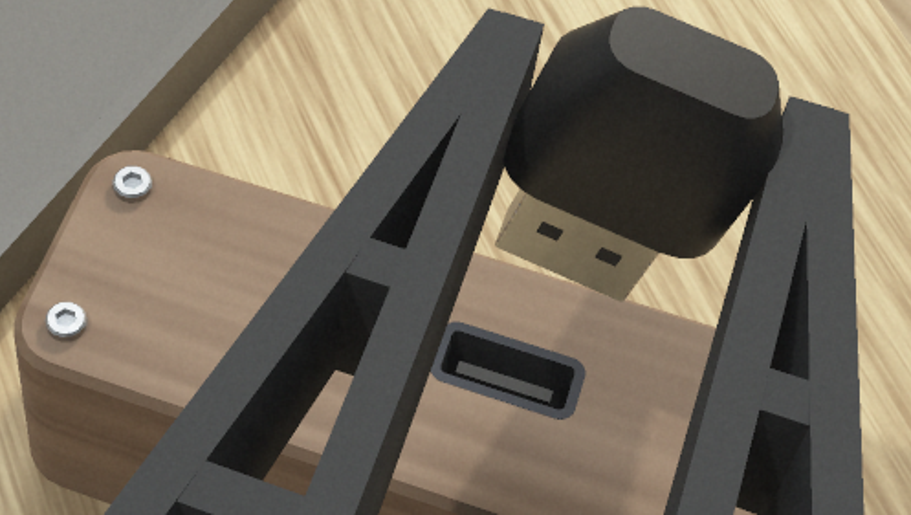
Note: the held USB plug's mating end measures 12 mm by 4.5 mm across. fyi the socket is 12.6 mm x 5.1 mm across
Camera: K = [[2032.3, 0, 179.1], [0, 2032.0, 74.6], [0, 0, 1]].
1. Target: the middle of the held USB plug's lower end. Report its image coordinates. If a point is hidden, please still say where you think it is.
(564, 255)
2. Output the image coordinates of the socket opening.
(507, 369)
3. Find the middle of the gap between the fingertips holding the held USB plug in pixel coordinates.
(653, 99)
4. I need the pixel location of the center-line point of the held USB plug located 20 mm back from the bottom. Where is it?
(645, 133)
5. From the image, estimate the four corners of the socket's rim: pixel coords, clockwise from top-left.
(453, 329), (576, 368), (563, 411), (438, 371)
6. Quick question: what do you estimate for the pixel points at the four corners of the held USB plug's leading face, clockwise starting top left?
(507, 207), (635, 263), (622, 304), (493, 247)
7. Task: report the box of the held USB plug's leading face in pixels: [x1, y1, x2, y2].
[493, 207, 635, 304]
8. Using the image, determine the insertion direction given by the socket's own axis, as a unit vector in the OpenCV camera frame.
[0.01, 0.61, 0.79]
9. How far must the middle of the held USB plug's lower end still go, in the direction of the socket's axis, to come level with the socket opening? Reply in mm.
28 mm
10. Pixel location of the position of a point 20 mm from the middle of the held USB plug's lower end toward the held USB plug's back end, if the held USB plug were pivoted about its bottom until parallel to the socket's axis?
(600, 118)
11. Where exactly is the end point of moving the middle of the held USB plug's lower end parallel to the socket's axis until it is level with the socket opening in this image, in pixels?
(524, 411)
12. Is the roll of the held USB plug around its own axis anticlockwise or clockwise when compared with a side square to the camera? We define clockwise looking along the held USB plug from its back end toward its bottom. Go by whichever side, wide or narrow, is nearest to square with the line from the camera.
anticlockwise
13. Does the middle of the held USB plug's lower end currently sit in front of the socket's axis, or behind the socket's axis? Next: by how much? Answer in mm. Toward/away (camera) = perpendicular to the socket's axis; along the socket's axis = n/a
4 mm in front
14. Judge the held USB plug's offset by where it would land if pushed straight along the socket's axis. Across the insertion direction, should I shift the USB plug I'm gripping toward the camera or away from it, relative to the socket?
I should shift it away from the camera.
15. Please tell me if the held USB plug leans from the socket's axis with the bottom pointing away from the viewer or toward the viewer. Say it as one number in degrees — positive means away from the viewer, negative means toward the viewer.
0
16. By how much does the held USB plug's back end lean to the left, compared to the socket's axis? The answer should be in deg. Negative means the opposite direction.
-11
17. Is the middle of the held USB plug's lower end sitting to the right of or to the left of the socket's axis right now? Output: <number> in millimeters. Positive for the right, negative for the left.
+2
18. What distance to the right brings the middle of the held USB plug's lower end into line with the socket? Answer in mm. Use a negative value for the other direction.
-2
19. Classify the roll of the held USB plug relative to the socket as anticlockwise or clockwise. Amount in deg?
1° clockwise
